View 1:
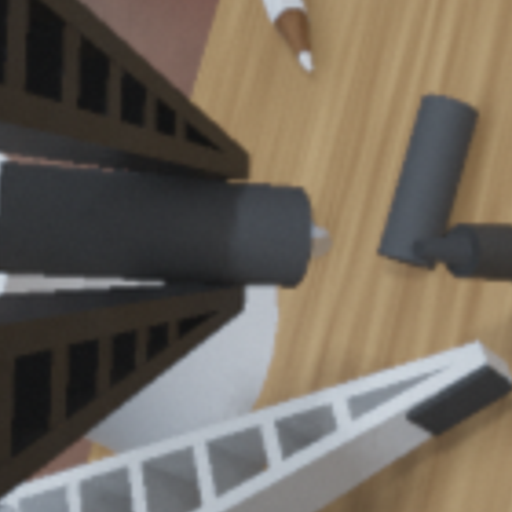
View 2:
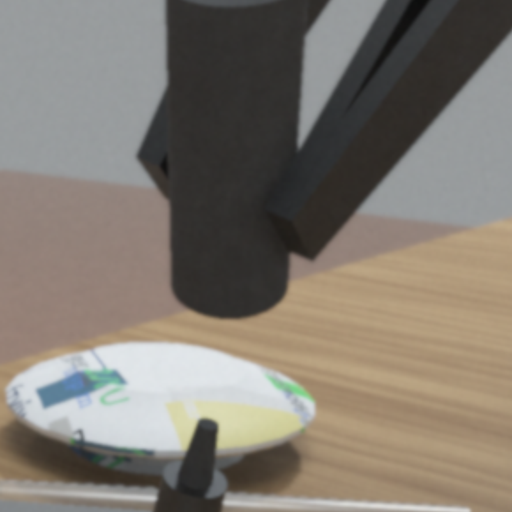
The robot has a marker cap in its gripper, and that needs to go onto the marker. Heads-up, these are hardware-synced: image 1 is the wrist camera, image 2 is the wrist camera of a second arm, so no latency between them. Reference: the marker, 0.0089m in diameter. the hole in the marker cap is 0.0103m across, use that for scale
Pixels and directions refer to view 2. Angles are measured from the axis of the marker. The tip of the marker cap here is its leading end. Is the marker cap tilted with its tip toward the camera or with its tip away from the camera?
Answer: It's tilted 15° with its tip away from the camera.
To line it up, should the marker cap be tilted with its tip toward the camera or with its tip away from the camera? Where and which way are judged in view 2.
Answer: Tilt it 15° with its tip toward the camera.
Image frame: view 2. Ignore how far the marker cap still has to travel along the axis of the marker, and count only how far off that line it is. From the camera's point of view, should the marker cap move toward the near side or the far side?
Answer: Toward the far side.
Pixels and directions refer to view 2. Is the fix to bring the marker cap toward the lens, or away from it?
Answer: Away from the lens, 0.9 mm.
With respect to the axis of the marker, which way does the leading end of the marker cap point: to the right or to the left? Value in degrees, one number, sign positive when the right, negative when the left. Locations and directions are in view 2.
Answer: +9
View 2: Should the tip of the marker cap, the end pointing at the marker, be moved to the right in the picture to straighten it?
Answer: No
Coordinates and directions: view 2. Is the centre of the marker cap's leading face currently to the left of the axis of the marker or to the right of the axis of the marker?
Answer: left
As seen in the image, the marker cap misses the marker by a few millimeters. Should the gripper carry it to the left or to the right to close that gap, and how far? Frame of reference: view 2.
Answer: To the right, 1.4 mm
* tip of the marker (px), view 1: [417, 248]
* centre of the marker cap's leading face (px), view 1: [298, 237]
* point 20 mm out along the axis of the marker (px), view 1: [296, 243]
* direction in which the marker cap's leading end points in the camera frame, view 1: [0.90, 0.07, 0.42]
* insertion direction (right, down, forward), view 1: [0.73, 0.04, 0.68]
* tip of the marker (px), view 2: [208, 423]
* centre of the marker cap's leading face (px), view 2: [229, 284]
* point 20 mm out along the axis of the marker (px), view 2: [244, 273]
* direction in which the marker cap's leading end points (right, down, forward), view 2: [0.10, 0.76, 0.64]
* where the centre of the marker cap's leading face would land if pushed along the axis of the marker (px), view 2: [196, 424]
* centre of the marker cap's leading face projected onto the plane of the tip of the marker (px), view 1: [411, 243]
